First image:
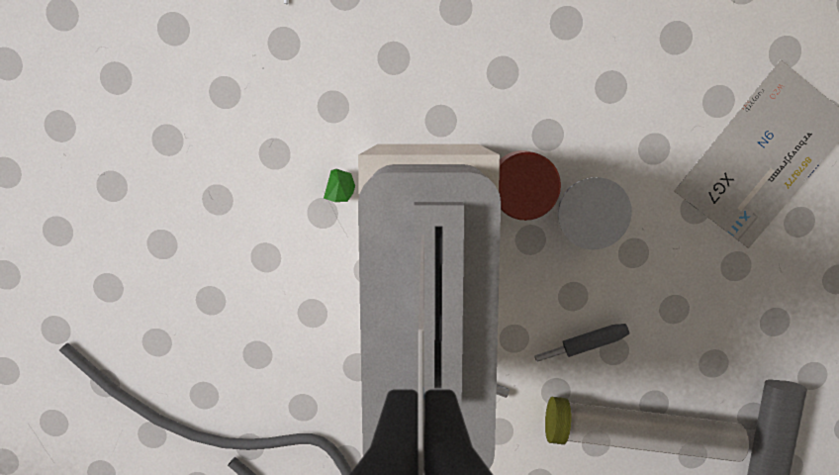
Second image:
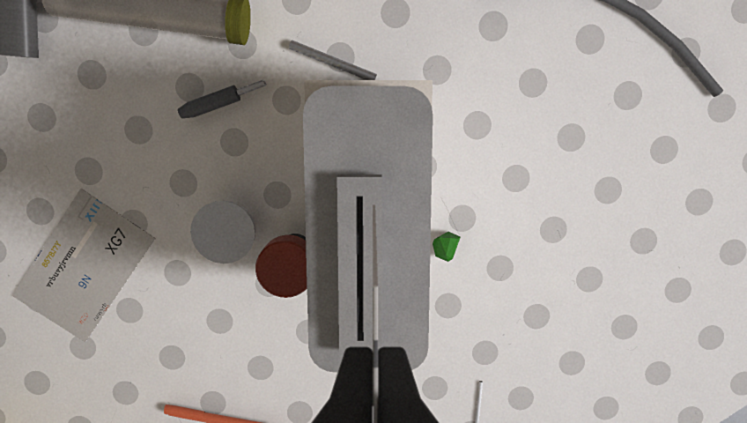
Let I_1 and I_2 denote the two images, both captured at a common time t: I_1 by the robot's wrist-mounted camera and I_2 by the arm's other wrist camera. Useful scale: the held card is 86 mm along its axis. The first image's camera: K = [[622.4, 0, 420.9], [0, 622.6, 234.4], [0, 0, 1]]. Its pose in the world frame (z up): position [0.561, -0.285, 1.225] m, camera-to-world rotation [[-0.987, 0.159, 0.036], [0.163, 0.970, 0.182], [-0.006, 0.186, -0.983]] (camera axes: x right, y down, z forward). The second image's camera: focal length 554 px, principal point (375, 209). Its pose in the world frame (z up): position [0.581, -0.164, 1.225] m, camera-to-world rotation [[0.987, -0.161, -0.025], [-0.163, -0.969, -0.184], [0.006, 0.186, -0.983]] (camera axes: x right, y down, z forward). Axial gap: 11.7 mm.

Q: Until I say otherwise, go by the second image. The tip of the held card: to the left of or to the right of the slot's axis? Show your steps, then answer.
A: Tip at (374, 280), slot at (359, 270)
Gap along the axis ≈ 11.7 mm
Pushed straight in, it lands at (373, 270)
Its miss has a component of 13.9 px to the right
Scale that way ≈ 2.71 px/mm
Offset = 13.9 / 2.71 = 5.1 mm
=> Right

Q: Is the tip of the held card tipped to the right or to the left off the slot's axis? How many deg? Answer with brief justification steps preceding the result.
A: Tip at (374, 280)
50 mm back along its center line: (374, 341)
If it were straight, that would be at (374, 341)
The difference has a component of 0.0 px to the right
At about 3.85 px/mm, that's 0.0 / 3.85 = 0.0 mm
Its rear end leans asin(0.0 / 50) = 0° that way
=> 0°

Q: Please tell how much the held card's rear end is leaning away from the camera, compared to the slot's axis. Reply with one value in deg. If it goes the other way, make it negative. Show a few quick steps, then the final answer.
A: Tip at (374, 280)
50 mm back along its center line: (374, 341)
If it were straight, that would be at (374, 341)
The difference has a component of 0.0 px nearer to the camera
At about 3.61 px/mm, that's 0.0 / 3.61 = 0.0 mm
Its rear end leans asin(0.0 / 50) = 0° that way
=> 0

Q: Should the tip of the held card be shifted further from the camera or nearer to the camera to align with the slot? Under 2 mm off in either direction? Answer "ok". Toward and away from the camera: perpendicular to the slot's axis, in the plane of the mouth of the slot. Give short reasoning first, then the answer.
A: The second image: tip at (374, 280), slot at (359, 270)
The first image: tip at (422, 320), slot at (438, 309)
Let g be the gap along the axis, d the offset away from the second image's camera, and s the offset to the right in the second image
s ≈ 5.1 mm
In the second image it looks 3.3 mm out along the axis: 0.29 g + 0.96 d - 0.04 s = 3.3
In the first image it looks 3.0 mm out along the axis: 0.3 g - 0.95 d - 0.1 s = 3.0
Solving: g = 11.9 mm, d = 0.1 mm
=> ok

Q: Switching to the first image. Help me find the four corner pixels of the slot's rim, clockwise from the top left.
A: (435, 226), (442, 226), (441, 388), (434, 388)

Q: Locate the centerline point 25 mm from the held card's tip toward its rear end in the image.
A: (422, 349)

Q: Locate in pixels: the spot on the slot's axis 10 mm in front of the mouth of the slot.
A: (439, 319)

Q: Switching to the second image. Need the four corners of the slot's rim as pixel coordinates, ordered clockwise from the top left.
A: (356, 196), (363, 196), (363, 340), (357, 340)

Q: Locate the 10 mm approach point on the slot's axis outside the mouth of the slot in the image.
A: (359, 278)

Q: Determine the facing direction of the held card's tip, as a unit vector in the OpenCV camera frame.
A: [-0.01, -0.19, 0.98]

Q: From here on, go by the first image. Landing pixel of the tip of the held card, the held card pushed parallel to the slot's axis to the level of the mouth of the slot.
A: (422, 308)

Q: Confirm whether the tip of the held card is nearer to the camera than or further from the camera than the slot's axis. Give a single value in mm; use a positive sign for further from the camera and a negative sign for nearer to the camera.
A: -0.4

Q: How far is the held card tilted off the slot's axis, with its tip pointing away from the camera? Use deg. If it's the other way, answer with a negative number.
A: 0
